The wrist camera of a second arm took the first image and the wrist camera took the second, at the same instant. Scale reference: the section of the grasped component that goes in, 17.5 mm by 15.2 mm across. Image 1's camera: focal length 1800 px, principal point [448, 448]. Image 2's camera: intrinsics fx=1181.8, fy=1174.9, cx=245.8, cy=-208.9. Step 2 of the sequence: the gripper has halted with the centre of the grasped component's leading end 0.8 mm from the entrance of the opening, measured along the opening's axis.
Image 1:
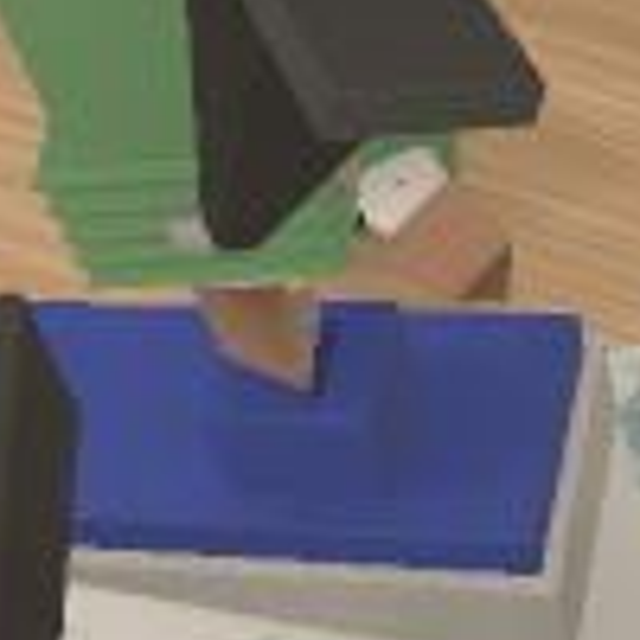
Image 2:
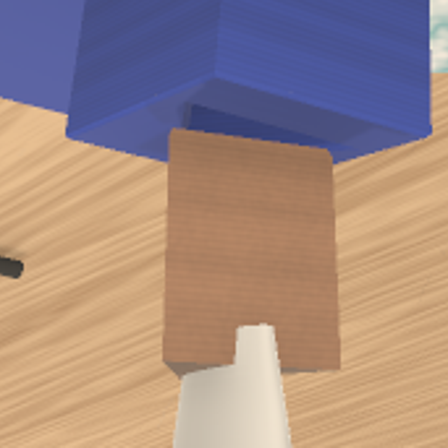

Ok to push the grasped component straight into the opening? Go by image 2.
Not yet. Swing the grasped component's back end 4° left, pivoting on its tip. Twist it 7° clockwise, as seen from its back end. Shift the grasped component 1.1 mm right and 1.5 mm closer to the camera. Then slide it straight in.
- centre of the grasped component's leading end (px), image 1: [284, 352]
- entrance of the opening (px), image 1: [297, 356]
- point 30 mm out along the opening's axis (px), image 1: [246, 222]
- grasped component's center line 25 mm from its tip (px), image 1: [243, 250]
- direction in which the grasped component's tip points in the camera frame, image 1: [0.17, 0.55, 0.82]
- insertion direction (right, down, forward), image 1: [0.18, 0.61, 0.77]
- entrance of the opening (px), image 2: [241, 138]
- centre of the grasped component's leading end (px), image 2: [229, 150]
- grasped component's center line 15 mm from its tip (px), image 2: [228, 314]
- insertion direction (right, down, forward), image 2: [0.07, -0.84, 0.53]
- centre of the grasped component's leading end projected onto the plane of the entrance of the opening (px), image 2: [230, 142]
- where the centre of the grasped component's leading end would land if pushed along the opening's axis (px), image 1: [286, 355]
